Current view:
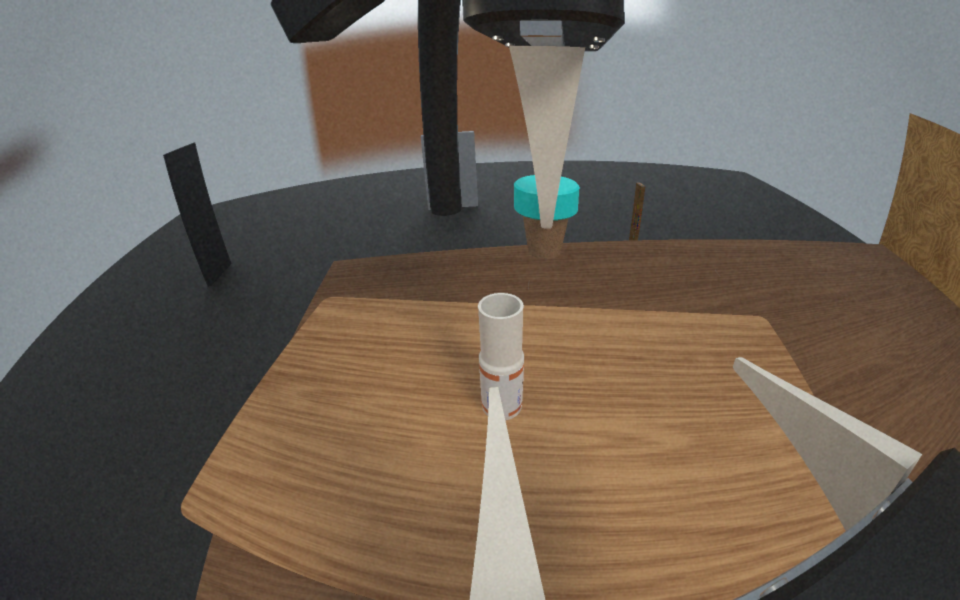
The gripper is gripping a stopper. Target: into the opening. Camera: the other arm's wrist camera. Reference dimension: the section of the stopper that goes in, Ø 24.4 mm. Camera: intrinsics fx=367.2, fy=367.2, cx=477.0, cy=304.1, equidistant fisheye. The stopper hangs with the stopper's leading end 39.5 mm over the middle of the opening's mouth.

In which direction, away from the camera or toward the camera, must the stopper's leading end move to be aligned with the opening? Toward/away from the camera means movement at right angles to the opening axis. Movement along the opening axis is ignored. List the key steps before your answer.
Lower end at (544, 251), opening at (500, 305)
Gap along the axis ≈ 39.5 mm
Pushed straight in, it lands at (541, 308)
Its miss has a component of 2.1 px toward the camera
Scale that way ≈ 0.91 px/mm
Offset = 2.1 / 0.91 = 2.3 mm
So: away
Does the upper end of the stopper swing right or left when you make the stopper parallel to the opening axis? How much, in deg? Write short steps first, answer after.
Lower end at (544, 251)
10 mm back along its center line: (545, 235)
If it were straight, that would be at (544, 235)
The difference has a component of 0.1 px right
At about 1.79 px/mm, that's 0.1 / 1.79 = 0.1 mm
Its upper end leans asin(0.1 / 10) = 1° that way, so its lower end points left
So: left, 1°
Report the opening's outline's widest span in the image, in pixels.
40 px
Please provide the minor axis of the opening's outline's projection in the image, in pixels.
23 px
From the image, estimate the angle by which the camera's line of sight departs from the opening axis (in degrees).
55°
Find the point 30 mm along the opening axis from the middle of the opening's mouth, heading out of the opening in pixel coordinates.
(499, 263)
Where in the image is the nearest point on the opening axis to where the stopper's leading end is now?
(499, 248)
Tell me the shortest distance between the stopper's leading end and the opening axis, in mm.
25.8 mm
